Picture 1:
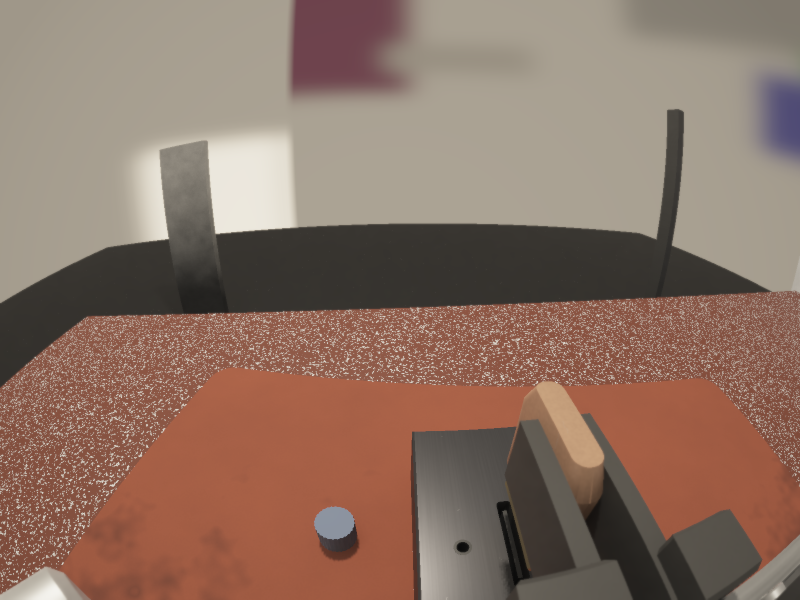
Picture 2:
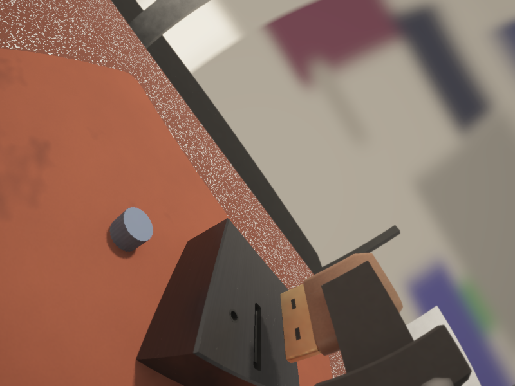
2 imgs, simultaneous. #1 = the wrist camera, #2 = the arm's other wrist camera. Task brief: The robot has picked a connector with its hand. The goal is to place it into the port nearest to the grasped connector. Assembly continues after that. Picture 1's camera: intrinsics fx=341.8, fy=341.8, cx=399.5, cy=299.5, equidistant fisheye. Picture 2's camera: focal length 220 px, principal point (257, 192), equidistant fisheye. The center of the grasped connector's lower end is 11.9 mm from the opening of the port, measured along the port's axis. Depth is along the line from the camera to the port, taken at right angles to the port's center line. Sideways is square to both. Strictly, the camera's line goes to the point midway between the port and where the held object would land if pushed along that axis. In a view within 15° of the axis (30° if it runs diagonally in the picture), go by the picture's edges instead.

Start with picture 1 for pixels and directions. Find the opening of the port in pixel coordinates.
(512, 541)
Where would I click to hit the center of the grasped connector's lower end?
(523, 522)
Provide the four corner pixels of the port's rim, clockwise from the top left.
(495, 502), (510, 500), (532, 585), (514, 588)
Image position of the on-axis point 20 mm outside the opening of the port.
(530, 506)
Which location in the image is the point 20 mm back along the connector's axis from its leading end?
(543, 479)
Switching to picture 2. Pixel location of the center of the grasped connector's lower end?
(285, 325)
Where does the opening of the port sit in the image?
(257, 334)
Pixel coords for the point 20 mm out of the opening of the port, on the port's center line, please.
(305, 317)
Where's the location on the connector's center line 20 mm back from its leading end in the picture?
(336, 304)
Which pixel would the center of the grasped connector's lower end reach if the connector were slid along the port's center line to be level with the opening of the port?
(257, 334)
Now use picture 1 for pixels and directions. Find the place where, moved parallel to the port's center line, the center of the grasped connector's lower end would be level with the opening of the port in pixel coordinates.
(513, 541)
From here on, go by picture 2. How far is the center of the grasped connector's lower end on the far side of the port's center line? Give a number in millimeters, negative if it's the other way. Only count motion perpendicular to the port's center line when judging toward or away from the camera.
0
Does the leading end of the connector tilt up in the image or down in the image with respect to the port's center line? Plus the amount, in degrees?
0°
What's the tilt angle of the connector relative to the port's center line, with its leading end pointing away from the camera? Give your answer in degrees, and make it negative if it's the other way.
0
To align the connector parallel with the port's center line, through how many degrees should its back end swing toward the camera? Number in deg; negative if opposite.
0
